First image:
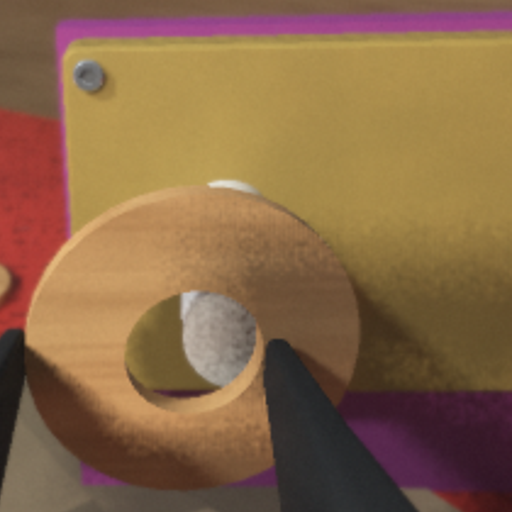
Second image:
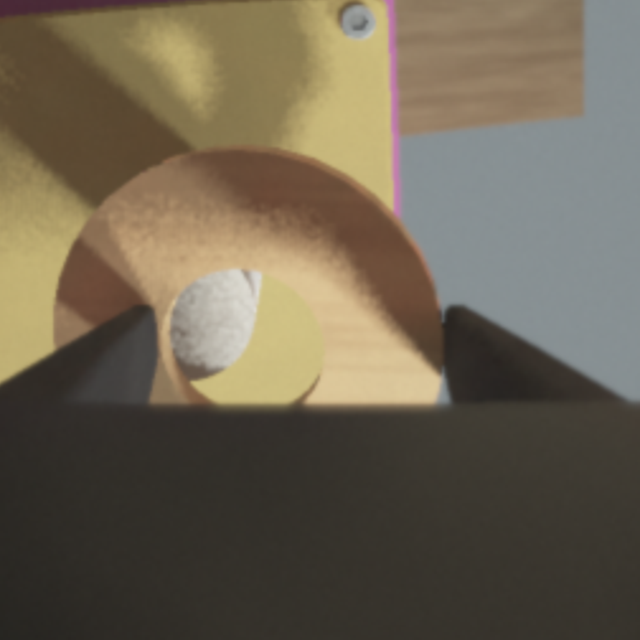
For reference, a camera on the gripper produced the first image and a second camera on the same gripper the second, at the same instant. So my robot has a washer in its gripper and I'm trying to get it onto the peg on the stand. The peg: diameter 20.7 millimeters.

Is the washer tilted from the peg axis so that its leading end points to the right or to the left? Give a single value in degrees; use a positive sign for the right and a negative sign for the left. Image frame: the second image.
6.4
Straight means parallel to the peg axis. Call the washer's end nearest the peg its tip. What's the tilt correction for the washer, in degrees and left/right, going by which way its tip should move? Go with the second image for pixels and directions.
6.4° left
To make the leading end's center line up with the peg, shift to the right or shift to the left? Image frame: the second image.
left
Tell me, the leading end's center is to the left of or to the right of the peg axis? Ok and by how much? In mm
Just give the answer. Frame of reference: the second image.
right, 10 mm
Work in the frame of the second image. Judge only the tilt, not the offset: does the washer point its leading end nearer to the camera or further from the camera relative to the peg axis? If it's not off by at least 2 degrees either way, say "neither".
nearer
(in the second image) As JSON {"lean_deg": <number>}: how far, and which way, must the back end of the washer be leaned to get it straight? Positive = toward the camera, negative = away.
{"lean_deg": 4.1}
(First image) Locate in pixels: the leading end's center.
[189, 340]
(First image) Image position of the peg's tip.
[245, 338]
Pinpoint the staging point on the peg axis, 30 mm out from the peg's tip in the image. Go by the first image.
[266, 455]
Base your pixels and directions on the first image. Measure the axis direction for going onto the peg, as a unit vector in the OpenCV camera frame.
[0.05, -0.43, 0.90]
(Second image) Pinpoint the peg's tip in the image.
[180, 312]
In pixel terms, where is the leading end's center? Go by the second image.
[247, 337]
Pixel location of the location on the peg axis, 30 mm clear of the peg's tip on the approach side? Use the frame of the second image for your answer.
[149, 392]
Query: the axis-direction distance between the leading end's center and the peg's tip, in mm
5 mm
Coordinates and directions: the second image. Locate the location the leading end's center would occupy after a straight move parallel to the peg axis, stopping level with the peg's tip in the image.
[249, 326]
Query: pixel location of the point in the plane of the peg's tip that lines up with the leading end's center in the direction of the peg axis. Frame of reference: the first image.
[188, 325]
